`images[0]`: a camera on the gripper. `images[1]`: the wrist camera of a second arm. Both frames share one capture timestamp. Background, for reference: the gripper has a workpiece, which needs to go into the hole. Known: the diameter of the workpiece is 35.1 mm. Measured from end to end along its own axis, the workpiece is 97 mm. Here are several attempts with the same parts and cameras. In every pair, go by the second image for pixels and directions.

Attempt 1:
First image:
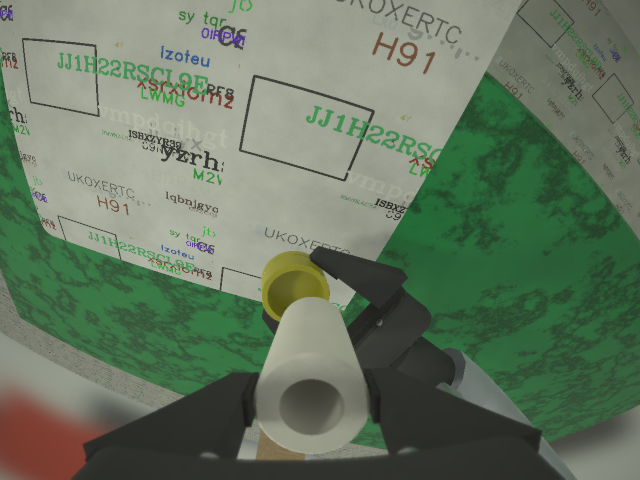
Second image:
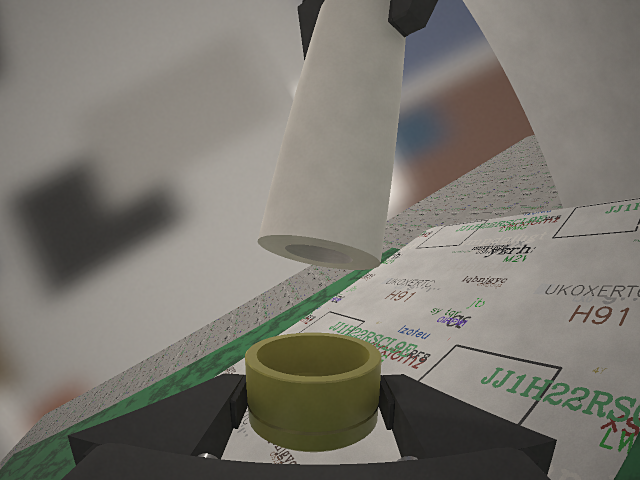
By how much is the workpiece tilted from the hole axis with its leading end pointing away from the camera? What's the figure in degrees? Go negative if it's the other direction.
-18.1

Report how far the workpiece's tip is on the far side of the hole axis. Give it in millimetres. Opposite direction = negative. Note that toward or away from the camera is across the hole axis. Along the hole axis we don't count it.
-6

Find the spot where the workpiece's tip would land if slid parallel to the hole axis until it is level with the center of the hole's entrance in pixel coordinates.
(317, 360)

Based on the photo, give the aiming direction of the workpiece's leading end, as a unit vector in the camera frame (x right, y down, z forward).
[-0.18, 0.95, -0.25]

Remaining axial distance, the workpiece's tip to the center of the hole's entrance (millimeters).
32 mm

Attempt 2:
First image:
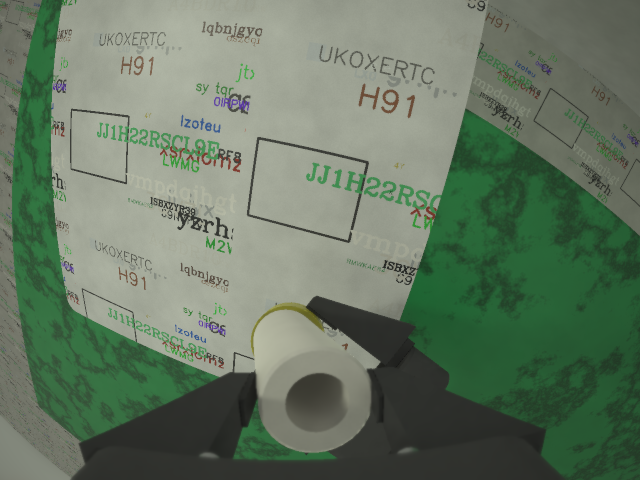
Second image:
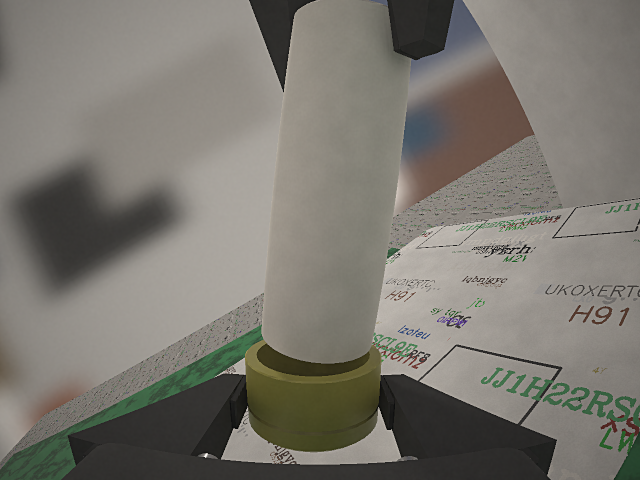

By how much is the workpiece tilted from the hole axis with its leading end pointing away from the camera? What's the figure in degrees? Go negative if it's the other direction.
8.1

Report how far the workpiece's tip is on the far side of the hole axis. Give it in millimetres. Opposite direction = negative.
2

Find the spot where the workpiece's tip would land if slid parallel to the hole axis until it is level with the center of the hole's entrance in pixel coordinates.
(316, 350)

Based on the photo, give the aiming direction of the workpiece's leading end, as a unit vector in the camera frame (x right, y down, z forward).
[-0.11, 0.97, 0.20]

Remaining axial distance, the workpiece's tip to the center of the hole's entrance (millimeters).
5 mm

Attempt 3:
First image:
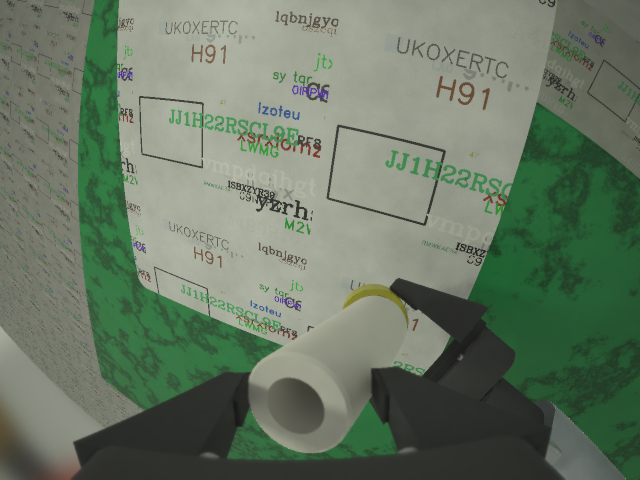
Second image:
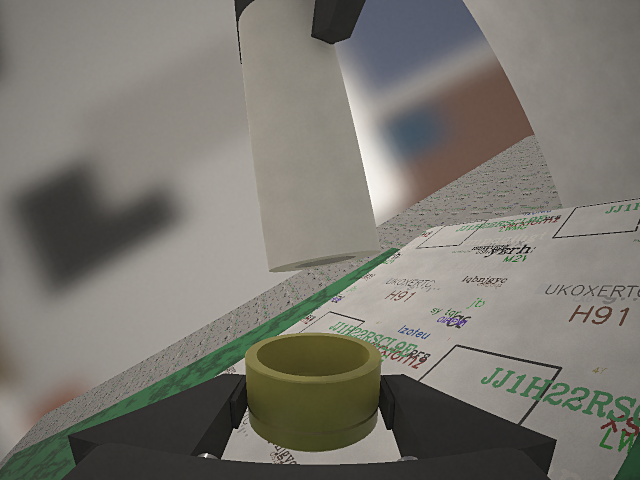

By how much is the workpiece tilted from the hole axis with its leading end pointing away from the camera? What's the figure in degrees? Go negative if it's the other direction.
-12.1

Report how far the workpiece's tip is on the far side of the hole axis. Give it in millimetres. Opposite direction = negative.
3

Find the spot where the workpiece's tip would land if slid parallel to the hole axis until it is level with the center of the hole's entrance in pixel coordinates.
(324, 349)

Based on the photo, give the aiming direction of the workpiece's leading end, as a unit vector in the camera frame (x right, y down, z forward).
[0.17, 0.97, -0.15]

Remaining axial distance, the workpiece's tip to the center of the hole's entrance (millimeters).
29 mm

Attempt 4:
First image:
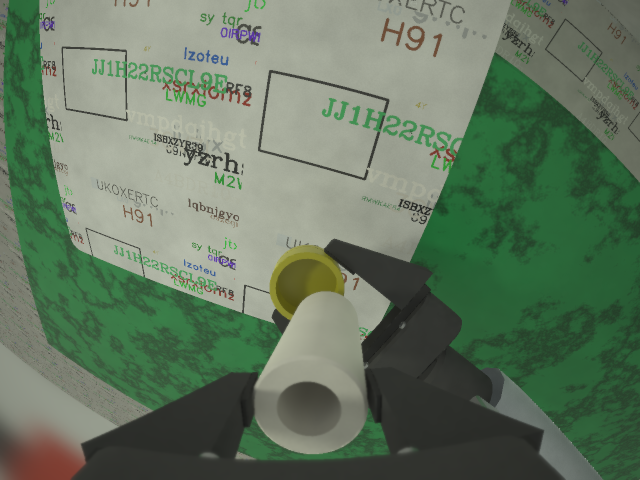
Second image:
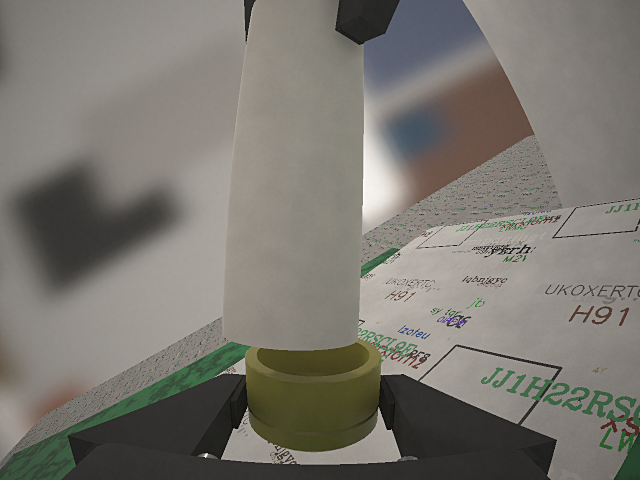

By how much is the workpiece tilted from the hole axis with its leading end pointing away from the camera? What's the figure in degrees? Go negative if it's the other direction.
-8.2

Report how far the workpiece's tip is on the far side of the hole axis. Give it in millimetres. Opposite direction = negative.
-18

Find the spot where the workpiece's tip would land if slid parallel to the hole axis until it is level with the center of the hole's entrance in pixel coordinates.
(290, 376)

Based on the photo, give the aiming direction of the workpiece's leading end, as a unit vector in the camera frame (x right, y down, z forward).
[-0.04, 1.00, -0.08]

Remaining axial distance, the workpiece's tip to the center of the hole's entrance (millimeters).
12 mm

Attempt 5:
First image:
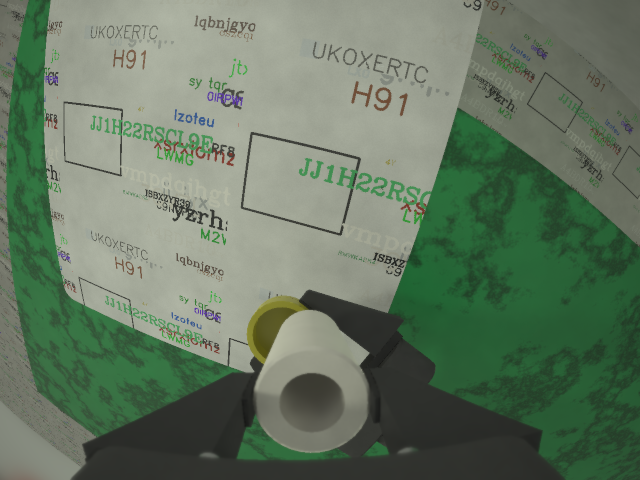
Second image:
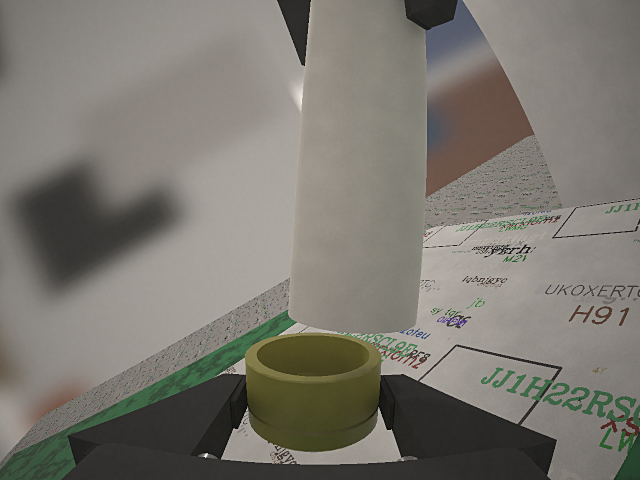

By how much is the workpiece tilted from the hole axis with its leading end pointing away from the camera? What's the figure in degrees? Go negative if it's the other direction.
-2.8

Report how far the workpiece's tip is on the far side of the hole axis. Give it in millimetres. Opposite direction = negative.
-11

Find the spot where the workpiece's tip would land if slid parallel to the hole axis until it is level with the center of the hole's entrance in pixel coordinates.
(350, 367)

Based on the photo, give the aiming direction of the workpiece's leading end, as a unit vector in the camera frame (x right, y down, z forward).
[-0.06, 1.00, 0.02]

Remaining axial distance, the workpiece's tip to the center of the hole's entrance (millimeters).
15 mm
